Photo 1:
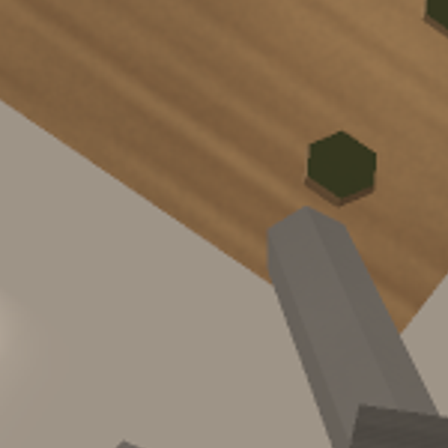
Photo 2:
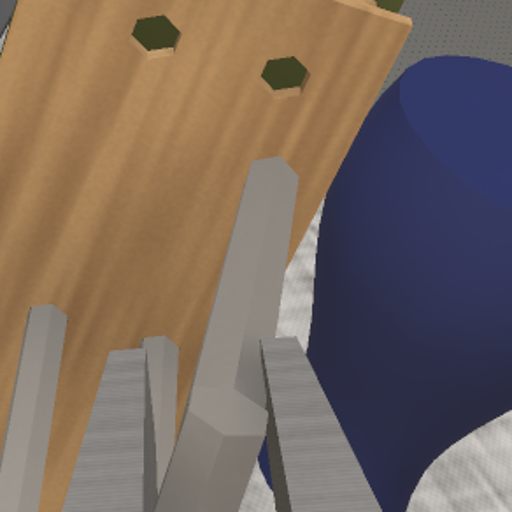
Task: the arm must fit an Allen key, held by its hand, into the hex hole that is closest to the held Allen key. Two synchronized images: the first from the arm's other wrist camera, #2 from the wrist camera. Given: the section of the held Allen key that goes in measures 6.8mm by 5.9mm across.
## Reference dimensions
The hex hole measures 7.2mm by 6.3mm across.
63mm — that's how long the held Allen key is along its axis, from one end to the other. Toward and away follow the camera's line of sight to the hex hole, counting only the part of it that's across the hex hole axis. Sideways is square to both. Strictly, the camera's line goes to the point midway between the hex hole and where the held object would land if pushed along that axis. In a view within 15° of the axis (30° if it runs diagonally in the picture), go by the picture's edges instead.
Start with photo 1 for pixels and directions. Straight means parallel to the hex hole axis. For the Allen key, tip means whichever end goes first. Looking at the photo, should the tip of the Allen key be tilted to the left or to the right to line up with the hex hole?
To the right.
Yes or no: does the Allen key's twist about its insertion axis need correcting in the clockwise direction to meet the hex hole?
Yes
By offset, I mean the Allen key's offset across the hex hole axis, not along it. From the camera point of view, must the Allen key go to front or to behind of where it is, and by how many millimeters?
To behind, 2.5 mm
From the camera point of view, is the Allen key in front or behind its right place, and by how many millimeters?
In front, 2.5 mm
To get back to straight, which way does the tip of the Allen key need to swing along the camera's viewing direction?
Toward the camera
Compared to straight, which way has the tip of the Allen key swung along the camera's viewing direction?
Away from the camera
